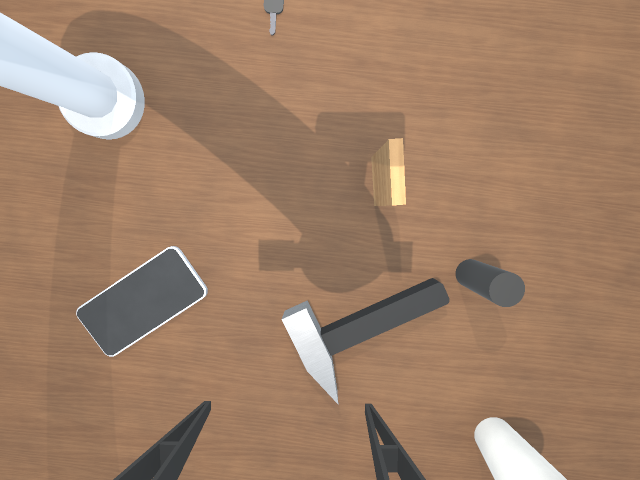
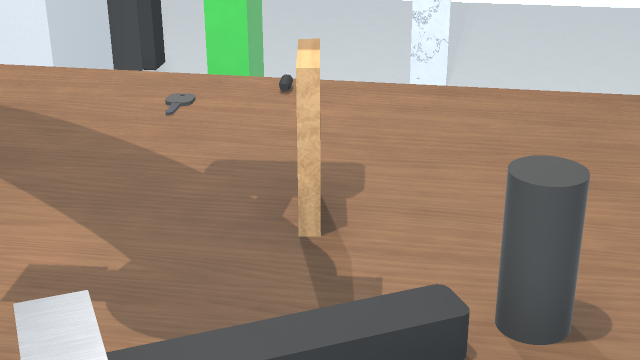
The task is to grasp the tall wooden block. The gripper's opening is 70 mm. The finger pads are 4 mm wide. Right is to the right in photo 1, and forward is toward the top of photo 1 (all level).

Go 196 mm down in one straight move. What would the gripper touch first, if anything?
Nothing
